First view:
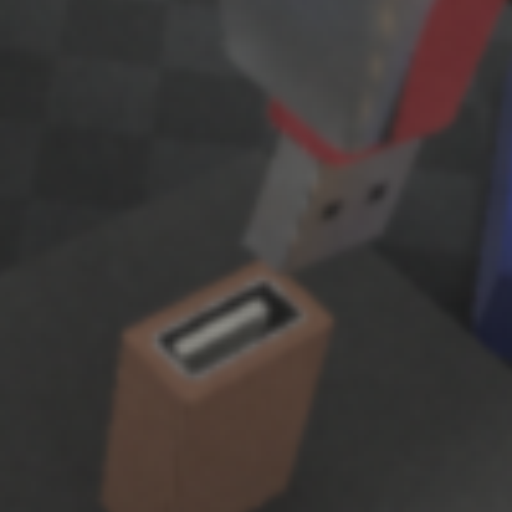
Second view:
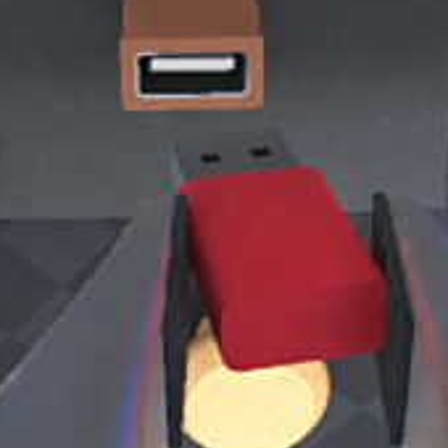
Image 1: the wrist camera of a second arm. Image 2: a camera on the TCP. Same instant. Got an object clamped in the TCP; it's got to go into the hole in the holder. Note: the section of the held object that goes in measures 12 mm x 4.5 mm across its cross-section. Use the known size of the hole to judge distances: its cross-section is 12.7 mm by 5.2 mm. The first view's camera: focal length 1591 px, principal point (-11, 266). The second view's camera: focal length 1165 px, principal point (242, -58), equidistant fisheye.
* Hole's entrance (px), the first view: (229, 327)
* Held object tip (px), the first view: (312, 239)
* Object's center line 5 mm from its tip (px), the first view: (331, 191)
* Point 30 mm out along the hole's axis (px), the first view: (286, 58)
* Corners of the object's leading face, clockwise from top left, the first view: (240, 244), (344, 203), (383, 235), (279, 279)
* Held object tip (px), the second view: (224, 150)
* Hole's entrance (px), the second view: (192, 74)
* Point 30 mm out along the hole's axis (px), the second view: (196, 201)
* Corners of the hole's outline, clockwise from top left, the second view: (137, 54), (246, 52), (246, 93), (138, 95)
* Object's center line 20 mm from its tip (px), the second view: (268, 243)
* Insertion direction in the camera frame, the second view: [-0.05, -0.29, 0.95]
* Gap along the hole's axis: 12.4 mm
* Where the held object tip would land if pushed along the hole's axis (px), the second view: (220, 102)
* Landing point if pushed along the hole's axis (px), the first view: (287, 339)
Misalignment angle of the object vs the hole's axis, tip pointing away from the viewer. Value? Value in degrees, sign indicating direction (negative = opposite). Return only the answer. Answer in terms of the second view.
0
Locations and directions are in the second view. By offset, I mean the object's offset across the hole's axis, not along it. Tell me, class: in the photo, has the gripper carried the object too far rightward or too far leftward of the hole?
It has carried it too far rightward.
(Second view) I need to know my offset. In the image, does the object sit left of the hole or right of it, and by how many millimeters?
Right of it, 3.2 mm
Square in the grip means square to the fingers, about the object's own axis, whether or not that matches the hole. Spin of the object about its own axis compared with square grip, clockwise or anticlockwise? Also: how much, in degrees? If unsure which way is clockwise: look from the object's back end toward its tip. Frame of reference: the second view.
Anticlockwise, 1°
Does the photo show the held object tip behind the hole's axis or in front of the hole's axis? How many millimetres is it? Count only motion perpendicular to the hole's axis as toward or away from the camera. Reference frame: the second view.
Behind, 3.9 mm
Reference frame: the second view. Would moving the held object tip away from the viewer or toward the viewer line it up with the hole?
Toward
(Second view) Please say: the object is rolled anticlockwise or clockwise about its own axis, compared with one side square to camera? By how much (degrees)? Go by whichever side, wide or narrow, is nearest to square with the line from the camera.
Clockwise, 21°
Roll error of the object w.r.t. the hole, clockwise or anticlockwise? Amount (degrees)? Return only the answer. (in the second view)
Anticlockwise, 1°
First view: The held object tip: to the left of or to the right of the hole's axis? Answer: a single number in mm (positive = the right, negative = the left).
5.0
